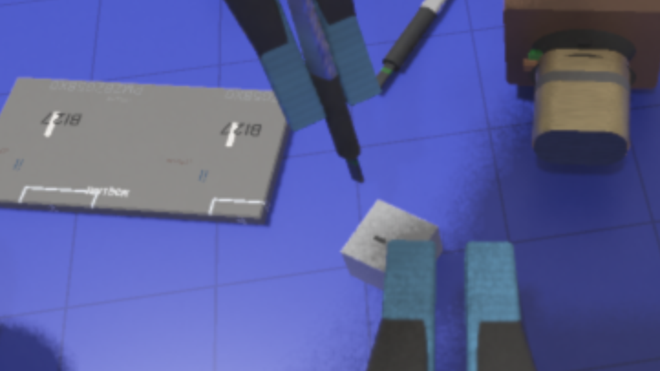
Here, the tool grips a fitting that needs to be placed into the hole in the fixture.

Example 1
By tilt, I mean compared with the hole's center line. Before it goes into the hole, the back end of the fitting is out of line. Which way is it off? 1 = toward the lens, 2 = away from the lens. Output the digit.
2

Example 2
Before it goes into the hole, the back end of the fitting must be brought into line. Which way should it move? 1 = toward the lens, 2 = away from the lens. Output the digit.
1

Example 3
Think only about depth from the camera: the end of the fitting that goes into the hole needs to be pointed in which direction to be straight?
Away from the camera

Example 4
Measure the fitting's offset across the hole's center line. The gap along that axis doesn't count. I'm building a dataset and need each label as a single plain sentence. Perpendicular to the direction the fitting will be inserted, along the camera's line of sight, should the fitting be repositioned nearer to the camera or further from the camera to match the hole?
It should be repositioned nearer to the camera.

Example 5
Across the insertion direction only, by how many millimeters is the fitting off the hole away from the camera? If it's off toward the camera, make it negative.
+5.6 mm

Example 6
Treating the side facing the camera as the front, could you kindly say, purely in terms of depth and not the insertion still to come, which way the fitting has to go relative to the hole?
Toward the front

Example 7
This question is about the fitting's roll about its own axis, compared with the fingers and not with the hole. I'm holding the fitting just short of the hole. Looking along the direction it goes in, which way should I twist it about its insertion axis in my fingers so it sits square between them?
Clockwise

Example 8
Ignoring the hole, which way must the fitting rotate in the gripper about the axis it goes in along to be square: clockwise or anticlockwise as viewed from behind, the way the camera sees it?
clockwise

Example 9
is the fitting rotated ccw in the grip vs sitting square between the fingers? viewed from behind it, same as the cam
yes
